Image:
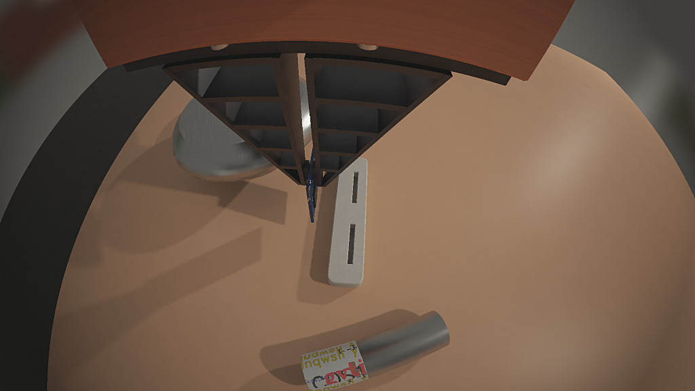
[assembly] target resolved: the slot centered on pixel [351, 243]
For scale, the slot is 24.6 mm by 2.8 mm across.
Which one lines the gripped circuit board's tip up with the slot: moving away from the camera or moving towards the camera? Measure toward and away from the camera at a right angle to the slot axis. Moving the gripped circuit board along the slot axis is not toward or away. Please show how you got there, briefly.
Tip at (314, 204), slot at (351, 243)
Gap along the axis ≈ 7.9 mm
Pushed straight in, it lands at (316, 210)
Its miss has a component of 34.6 px away from the camera
Scale that way ≈ 1.54 px/mm
Offset = 34.6 / 1.54 = 22.5 mm
Final answer: towards
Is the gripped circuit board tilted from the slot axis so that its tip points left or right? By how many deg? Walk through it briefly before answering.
Tip at (314, 204)
30 mm back along its center line: (311, 175)
If it were straight, that would be at (309, 170)
The difference has a component of 2.5 px right
At about 2.09 px/mm, that's 2.5 / 2.09 = 1.2 mm
Its tail end leans asin(1.2 / 30) = 2° that way, so its tip points left
Final answer: left, 2°
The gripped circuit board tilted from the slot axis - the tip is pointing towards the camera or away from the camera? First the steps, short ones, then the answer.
If it were straight, the gripped circuit board would be seen about 32° from end-on
It's seen about 27° from end-on
Its tail end leans 32 - 27 = 5° towards the camera, so its tip points away from the camera
Final answer: away
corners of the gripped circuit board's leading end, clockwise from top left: (315, 186), (318, 186), (313, 222), (311, 222)
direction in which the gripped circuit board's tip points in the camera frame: [-0.07, 0.48, 0.87]
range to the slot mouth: 14.3 cm
